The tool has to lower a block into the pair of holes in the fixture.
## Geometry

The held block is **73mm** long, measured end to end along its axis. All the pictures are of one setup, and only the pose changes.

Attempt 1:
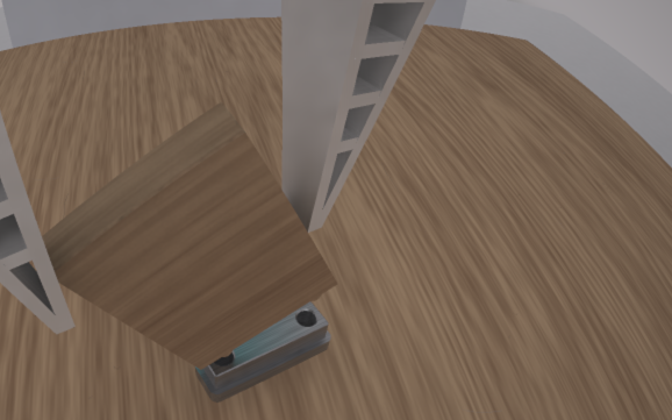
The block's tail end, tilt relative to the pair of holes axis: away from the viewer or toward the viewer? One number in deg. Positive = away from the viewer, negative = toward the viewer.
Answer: -17
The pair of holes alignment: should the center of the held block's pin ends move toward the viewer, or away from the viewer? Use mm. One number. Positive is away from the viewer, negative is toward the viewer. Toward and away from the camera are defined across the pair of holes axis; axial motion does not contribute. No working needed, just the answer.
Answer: 2.5
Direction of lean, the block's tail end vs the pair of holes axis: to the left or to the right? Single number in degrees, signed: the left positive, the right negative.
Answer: 24
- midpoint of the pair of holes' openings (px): (266, 336)
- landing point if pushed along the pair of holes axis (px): (266, 342)
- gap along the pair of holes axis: 11.5 mm

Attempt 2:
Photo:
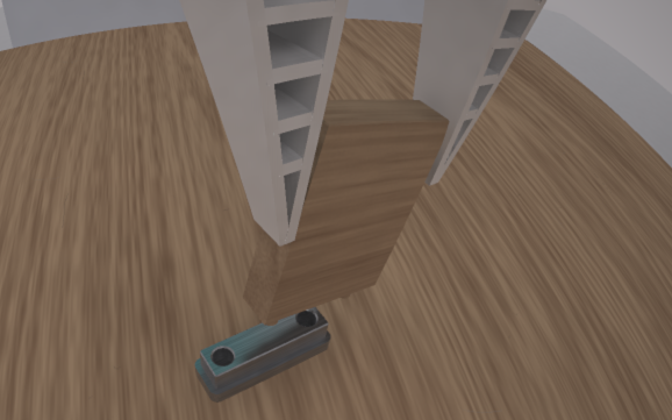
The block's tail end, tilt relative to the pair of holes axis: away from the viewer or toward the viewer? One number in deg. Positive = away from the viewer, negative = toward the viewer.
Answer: 6
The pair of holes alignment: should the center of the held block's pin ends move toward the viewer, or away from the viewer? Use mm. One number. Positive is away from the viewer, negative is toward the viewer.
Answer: -11.7
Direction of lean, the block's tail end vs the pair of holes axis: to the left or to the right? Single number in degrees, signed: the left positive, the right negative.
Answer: -9
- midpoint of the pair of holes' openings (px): (266, 336)
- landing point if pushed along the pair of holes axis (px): (305, 314)
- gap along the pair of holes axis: 4.7 mm
